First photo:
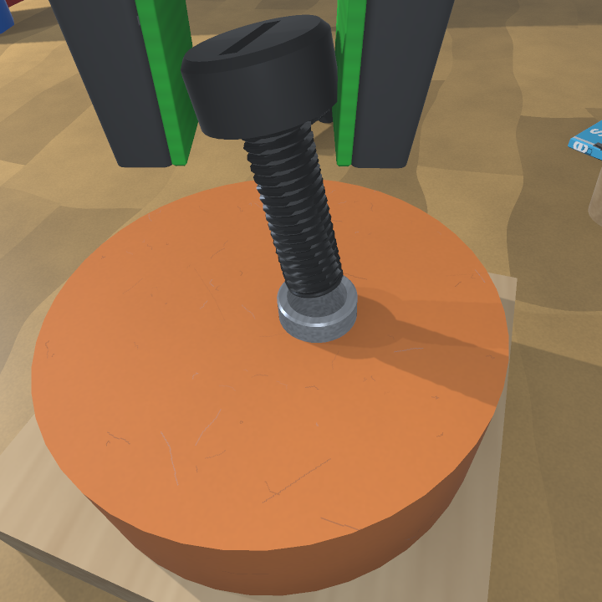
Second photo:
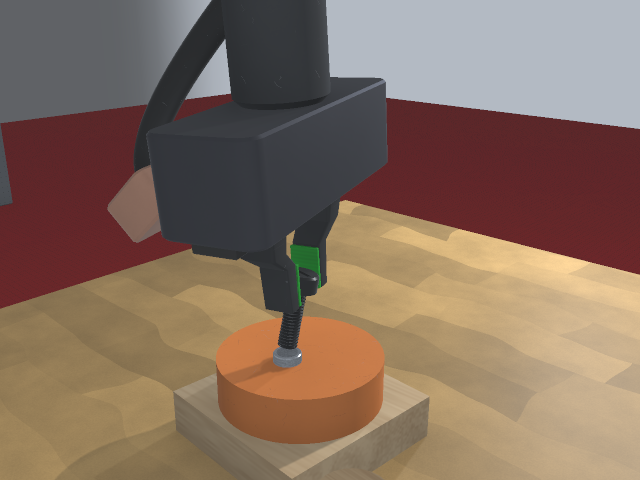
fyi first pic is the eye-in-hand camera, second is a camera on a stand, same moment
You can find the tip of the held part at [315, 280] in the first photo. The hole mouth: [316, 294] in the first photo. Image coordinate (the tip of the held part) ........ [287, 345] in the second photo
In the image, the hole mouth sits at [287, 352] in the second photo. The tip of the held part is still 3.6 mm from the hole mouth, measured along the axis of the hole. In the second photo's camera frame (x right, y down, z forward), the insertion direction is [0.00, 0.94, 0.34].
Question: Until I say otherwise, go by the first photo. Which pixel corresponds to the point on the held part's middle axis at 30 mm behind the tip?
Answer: [269, 104]

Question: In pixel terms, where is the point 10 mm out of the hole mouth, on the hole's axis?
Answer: [314, 251]

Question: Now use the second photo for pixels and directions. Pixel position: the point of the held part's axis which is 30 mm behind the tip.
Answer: [297, 288]

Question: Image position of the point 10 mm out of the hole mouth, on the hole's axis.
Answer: [287, 333]

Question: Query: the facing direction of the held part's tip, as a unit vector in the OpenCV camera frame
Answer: [-0.18, 0.95, 0.24]

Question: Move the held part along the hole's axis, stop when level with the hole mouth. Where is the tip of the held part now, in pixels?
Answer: [287, 351]

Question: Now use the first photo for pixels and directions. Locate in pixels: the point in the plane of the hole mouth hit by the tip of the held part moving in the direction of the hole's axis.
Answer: [315, 295]

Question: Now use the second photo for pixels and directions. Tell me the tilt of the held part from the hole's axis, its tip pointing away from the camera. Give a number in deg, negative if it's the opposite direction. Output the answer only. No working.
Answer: -5.1

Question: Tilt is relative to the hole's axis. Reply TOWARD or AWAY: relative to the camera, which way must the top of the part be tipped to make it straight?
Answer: TOWARD

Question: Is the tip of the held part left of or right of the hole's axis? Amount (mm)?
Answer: 0 mm

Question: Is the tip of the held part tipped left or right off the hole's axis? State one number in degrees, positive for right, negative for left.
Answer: -10.3

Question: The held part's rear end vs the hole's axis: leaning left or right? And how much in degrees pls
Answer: right, 10.3 degrees

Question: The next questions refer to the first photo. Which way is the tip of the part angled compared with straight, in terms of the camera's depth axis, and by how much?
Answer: Toward the camera, 6.7°

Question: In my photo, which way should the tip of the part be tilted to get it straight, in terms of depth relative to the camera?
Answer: Away from the camera
